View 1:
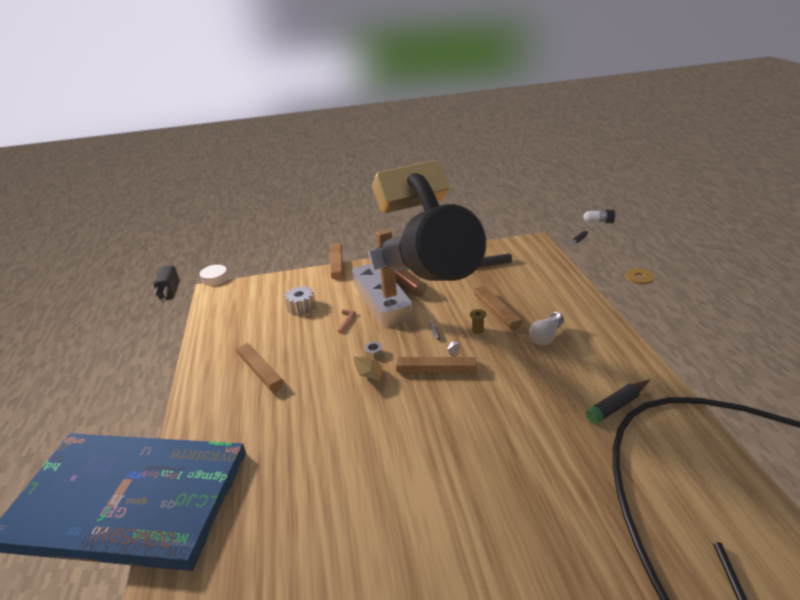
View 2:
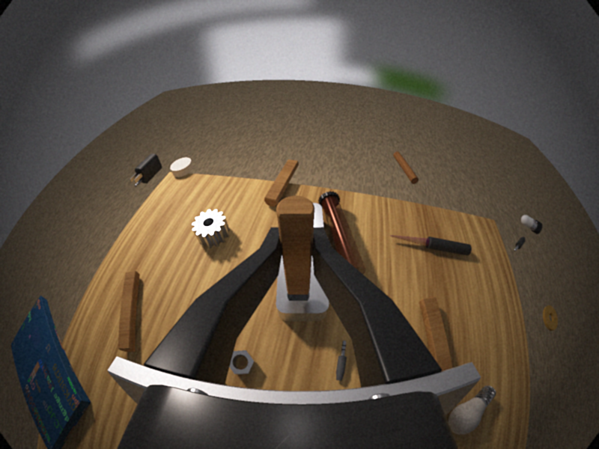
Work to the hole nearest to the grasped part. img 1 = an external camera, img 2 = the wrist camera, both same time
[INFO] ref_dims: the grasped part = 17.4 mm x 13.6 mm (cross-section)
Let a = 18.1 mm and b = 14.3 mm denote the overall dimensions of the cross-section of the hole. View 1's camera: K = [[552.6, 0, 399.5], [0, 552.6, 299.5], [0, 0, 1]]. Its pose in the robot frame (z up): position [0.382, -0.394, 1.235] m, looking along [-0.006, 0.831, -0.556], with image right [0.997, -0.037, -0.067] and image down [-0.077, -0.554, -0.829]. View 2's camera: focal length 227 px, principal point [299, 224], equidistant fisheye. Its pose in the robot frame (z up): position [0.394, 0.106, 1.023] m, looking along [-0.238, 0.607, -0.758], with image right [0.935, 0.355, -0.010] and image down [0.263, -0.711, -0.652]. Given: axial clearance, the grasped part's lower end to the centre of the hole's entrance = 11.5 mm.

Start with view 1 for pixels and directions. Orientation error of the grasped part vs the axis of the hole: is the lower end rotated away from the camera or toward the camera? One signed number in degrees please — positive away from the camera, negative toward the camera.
0
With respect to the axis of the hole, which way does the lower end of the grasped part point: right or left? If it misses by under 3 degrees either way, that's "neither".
neither
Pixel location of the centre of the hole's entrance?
[390, 303]
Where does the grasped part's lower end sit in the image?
[390, 295]
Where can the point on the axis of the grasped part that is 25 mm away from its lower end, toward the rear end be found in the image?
[388, 278]
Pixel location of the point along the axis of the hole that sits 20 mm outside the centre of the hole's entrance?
[389, 289]
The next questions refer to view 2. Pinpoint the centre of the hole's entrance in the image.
[298, 294]
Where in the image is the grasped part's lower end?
[298, 289]
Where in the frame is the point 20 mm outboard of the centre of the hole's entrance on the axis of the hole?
[298, 284]
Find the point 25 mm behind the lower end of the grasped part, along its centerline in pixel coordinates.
[297, 273]
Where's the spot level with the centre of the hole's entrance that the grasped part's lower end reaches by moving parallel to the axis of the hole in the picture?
[298, 294]
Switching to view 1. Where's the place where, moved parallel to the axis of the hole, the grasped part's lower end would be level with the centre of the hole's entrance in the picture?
[390, 303]
